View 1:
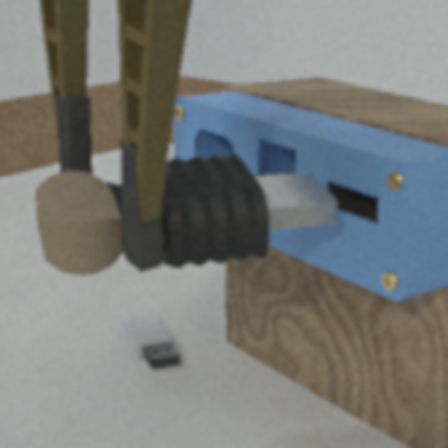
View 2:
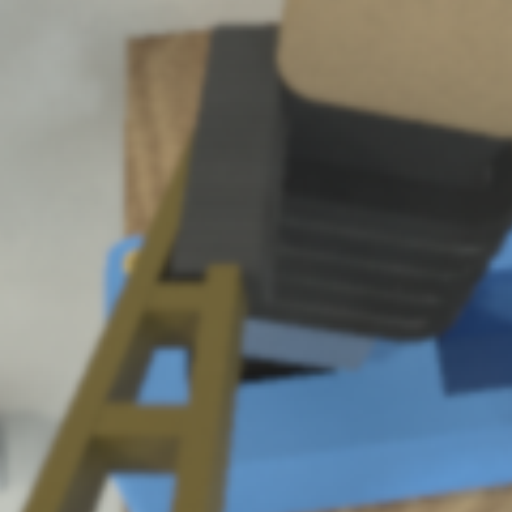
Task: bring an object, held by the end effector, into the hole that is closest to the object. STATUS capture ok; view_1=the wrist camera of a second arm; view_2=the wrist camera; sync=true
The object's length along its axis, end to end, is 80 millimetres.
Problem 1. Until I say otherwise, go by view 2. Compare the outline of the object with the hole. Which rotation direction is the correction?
Counterclockwise
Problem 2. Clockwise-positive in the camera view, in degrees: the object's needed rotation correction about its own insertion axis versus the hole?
-9°
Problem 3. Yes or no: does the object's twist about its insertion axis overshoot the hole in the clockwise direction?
Yes
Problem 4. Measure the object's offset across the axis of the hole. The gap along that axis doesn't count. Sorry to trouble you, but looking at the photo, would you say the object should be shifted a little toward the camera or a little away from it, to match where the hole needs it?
away
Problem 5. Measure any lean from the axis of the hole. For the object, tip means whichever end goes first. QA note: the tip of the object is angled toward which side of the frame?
Left
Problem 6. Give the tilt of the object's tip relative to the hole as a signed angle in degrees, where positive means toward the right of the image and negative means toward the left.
-17°
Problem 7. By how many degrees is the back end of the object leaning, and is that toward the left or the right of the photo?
17°, toward the right.
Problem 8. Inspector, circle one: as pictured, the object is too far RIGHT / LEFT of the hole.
Right
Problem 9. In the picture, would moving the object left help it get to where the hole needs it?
Yes
